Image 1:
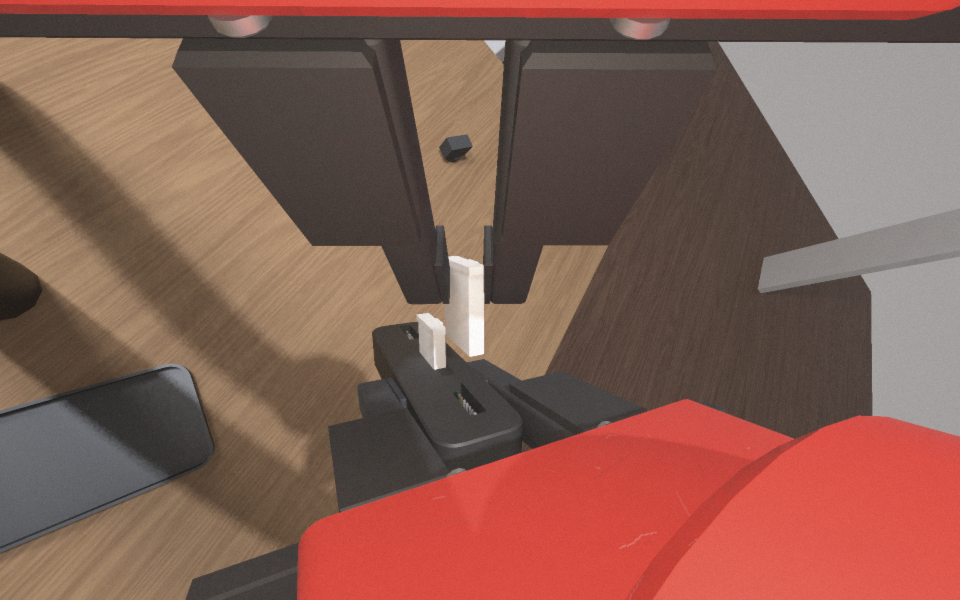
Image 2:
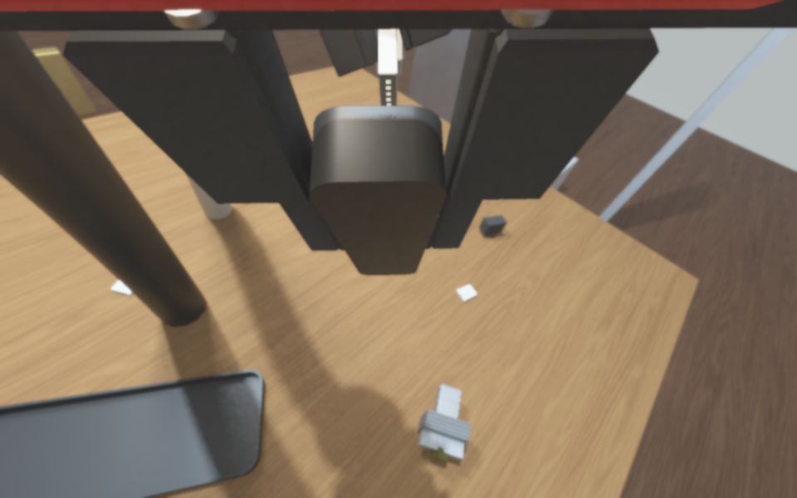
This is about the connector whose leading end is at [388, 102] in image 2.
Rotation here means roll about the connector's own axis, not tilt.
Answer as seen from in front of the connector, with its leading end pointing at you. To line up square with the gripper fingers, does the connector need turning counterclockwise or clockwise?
Counterclockwise

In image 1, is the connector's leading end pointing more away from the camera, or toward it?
Away

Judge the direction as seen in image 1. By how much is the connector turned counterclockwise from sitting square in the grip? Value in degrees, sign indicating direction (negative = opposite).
24.7

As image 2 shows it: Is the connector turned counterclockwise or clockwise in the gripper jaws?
Clockwise

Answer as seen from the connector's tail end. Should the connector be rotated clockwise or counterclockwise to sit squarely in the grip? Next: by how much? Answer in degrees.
Clockwise, 24.7°
